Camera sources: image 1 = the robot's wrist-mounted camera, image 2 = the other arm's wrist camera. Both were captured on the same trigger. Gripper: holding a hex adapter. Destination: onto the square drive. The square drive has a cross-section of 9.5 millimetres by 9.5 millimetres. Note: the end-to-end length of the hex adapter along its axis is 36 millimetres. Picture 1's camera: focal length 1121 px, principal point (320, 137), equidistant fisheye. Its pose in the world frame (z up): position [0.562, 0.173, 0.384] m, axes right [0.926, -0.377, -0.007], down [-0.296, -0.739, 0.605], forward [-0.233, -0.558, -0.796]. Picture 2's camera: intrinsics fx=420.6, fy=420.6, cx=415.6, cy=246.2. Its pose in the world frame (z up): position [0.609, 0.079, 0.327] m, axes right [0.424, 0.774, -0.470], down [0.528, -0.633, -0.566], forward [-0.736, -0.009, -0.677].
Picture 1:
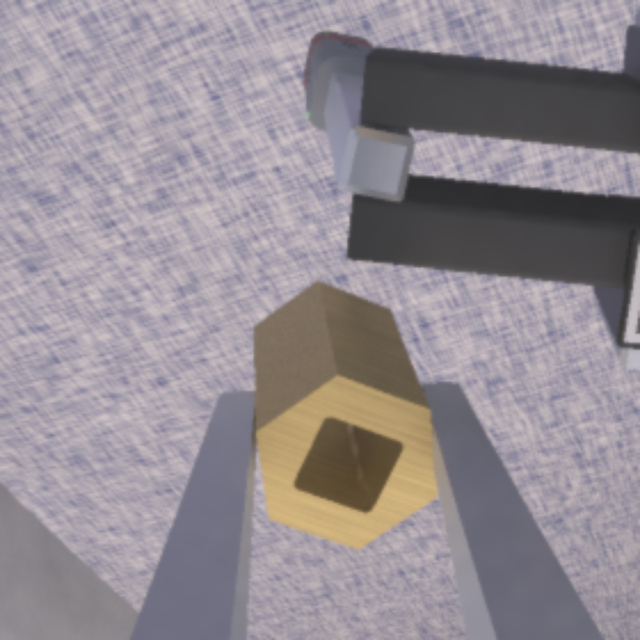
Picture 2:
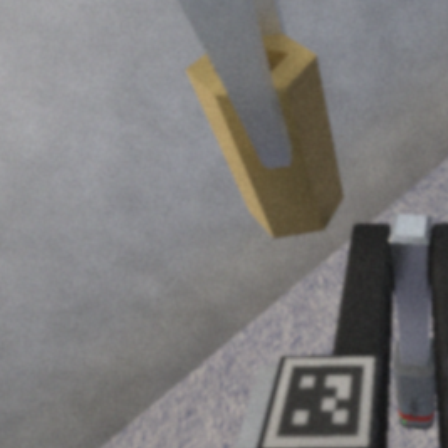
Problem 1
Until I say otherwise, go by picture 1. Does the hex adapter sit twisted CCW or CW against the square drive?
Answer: It sits twisted 12° CW.

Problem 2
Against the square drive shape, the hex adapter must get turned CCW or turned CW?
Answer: CCW

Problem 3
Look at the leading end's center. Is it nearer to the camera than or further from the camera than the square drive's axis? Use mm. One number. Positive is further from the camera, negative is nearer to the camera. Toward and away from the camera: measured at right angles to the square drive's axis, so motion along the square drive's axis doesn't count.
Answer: 25.1

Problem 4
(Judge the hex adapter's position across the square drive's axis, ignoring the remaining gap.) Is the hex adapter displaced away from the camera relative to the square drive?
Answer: Yes

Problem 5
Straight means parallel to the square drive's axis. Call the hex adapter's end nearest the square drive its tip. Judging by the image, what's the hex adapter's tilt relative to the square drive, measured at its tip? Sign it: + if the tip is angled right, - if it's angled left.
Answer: -2°

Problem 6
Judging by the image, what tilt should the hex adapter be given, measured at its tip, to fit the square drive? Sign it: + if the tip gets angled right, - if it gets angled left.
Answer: 2°
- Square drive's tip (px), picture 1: (377, 165)
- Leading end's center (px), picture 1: (326, 354)
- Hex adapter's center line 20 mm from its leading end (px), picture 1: (337, 409)
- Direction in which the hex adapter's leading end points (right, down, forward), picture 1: [-0.06, -0.17, 0.98]
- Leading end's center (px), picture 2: (297, 205)
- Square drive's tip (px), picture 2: (411, 225)
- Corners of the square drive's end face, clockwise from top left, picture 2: (397, 212), (428, 214), (425, 238), (392, 236)
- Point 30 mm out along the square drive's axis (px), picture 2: (407, 114)
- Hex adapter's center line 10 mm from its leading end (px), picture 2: (288, 174)
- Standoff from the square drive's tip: 2.8 mm
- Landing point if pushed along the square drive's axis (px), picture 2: (300, 213)
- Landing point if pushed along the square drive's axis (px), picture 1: (325, 347)
